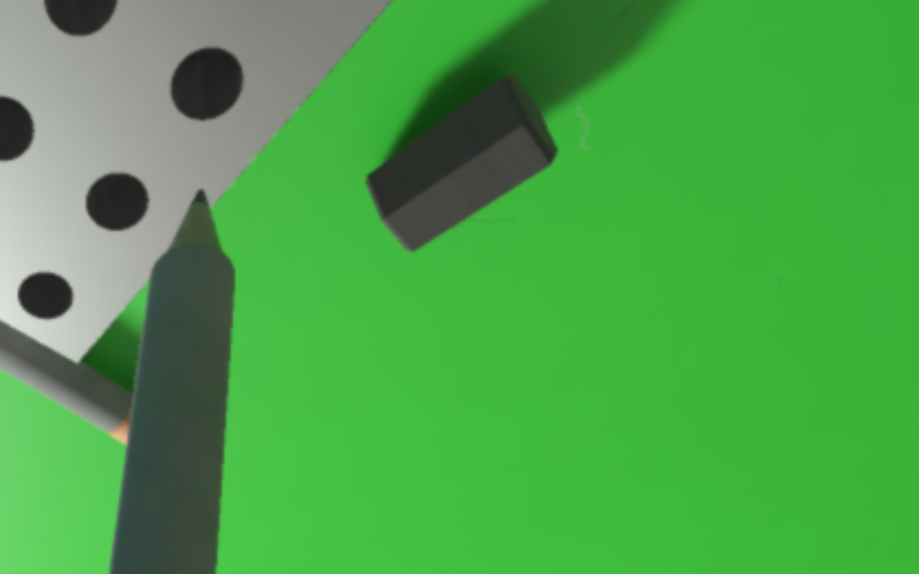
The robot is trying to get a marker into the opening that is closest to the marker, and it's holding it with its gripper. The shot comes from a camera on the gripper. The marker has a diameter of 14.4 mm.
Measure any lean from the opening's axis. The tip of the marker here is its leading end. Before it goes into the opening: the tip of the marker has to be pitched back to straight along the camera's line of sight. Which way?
Away from the lens
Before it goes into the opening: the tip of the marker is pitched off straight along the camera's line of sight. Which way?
Toward the lens
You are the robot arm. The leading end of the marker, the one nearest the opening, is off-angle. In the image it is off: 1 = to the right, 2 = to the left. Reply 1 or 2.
1
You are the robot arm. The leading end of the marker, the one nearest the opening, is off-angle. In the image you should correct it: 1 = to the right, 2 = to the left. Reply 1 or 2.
2
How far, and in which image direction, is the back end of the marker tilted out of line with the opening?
2° to the left
